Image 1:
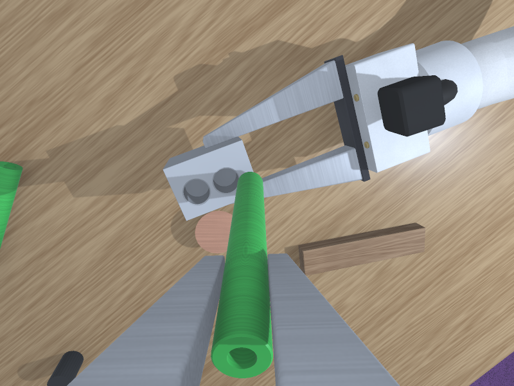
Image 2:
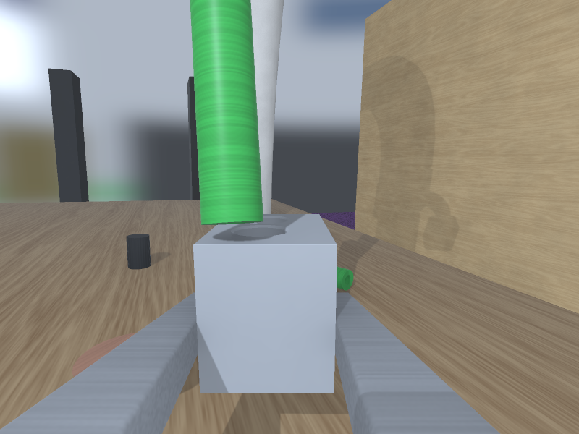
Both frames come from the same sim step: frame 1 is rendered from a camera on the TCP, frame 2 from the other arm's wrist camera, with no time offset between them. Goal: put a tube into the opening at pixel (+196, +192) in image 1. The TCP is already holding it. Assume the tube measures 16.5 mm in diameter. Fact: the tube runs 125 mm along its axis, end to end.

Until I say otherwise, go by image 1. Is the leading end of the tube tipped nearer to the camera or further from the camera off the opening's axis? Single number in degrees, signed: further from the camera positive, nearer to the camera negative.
-5.0
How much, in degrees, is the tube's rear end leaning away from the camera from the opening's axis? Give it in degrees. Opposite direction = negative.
5.0
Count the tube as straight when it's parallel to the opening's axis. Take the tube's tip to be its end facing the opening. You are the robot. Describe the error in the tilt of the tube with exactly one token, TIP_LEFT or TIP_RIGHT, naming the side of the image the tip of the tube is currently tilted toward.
TIP_RIGHT
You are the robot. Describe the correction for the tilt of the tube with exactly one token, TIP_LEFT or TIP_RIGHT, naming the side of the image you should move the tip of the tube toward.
TIP_LEFT
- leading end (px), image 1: [250, 183]
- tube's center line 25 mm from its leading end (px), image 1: [249, 199]
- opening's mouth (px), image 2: [265, 219]
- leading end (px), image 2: [232, 223]
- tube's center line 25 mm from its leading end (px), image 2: [227, 131]
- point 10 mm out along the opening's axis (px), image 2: [264, 192]
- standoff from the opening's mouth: 5 mm
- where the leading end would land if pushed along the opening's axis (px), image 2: [233, 240]
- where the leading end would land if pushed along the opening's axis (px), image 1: [249, 182]
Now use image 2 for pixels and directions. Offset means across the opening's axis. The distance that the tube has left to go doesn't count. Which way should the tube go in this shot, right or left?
It should go right.
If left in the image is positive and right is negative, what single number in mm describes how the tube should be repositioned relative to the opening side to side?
-10 mm
